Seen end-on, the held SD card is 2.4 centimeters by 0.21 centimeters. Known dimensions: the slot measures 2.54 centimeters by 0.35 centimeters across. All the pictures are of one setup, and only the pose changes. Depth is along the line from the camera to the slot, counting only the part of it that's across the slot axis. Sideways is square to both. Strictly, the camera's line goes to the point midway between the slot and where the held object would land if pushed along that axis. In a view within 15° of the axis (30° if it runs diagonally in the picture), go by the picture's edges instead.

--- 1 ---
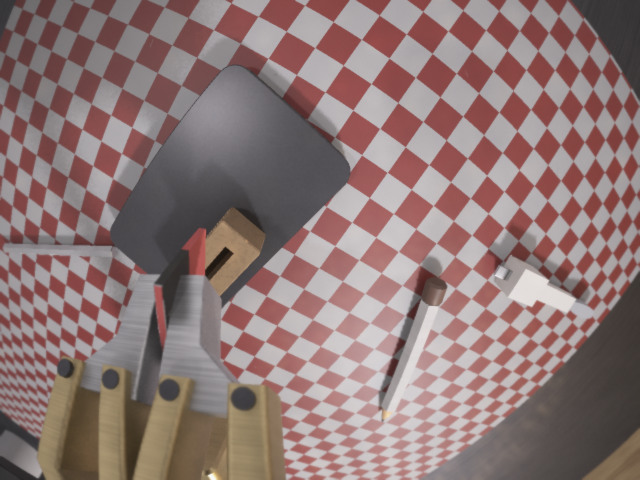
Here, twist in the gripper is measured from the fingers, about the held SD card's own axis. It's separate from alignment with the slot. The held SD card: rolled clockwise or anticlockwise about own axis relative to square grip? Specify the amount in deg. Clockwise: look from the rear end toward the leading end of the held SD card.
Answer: 11.6° clockwise

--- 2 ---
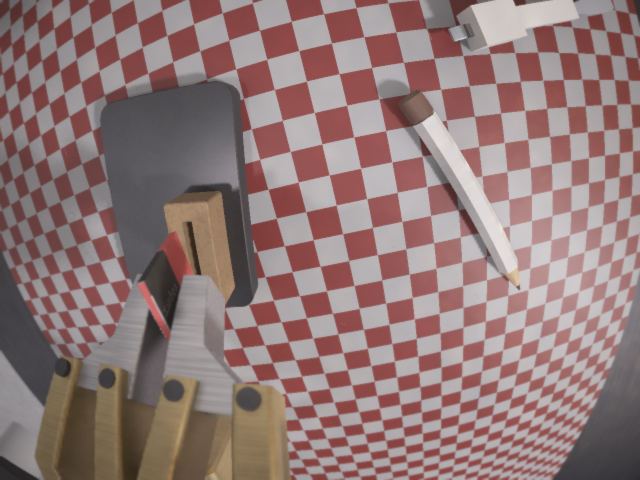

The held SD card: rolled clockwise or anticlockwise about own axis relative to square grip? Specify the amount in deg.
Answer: 11.3° anticlockwise

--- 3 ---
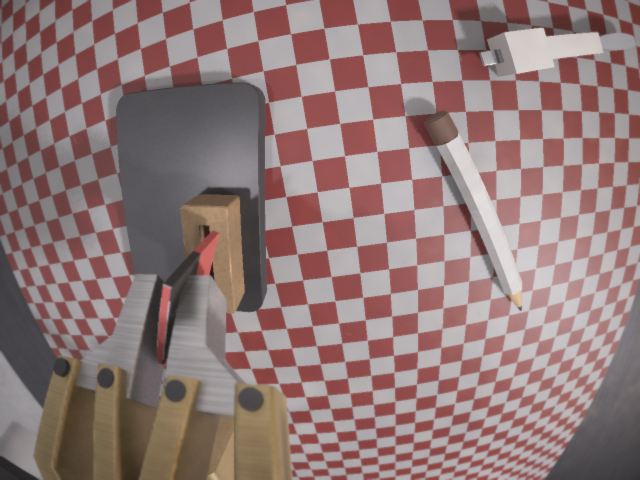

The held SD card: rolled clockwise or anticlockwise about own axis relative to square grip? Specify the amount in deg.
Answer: 22.2° clockwise

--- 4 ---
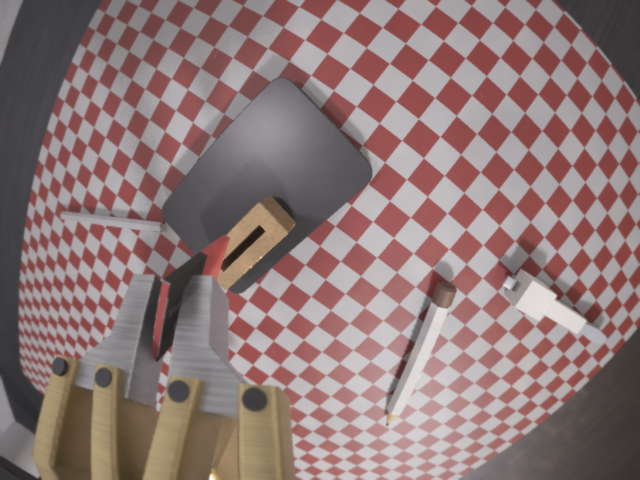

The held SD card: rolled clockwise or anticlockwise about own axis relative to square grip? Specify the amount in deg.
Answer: 25.0° clockwise

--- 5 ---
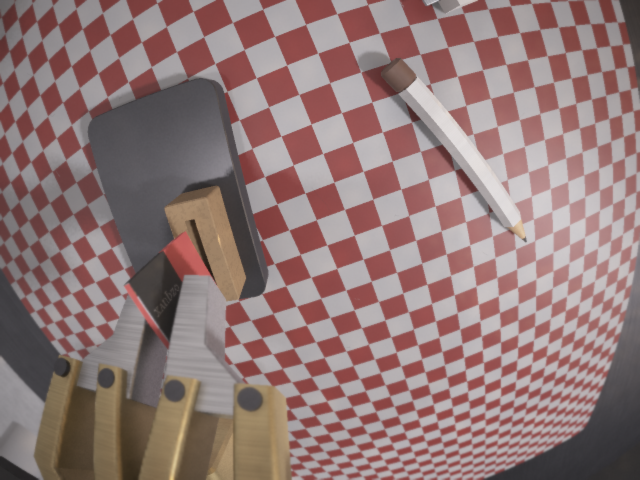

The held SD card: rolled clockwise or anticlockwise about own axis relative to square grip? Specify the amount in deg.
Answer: 21.2° anticlockwise

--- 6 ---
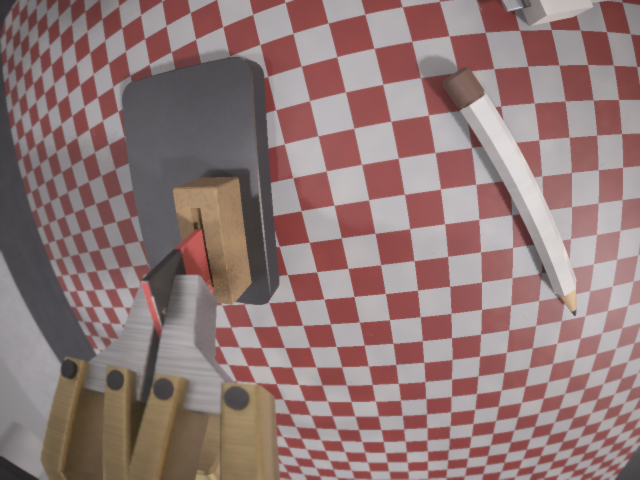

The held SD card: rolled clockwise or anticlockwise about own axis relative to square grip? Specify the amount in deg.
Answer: 0.0°

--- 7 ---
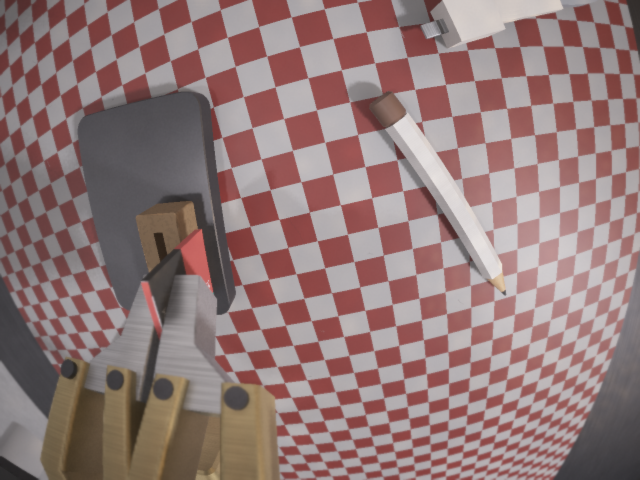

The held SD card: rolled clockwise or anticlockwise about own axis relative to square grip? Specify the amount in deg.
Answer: 0.0°

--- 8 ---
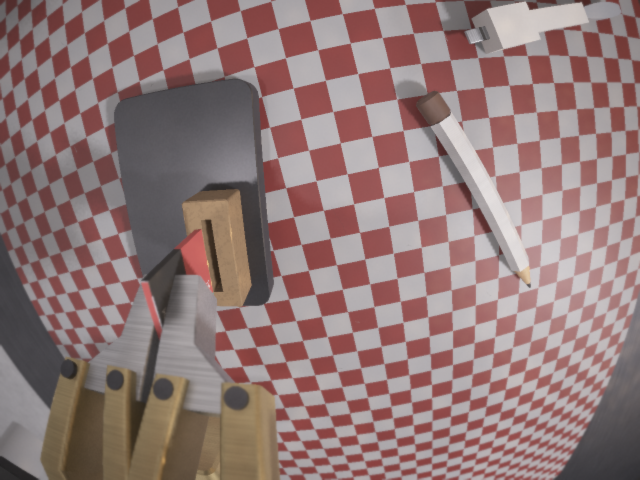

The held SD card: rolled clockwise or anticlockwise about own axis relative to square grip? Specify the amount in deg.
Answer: 0.0°
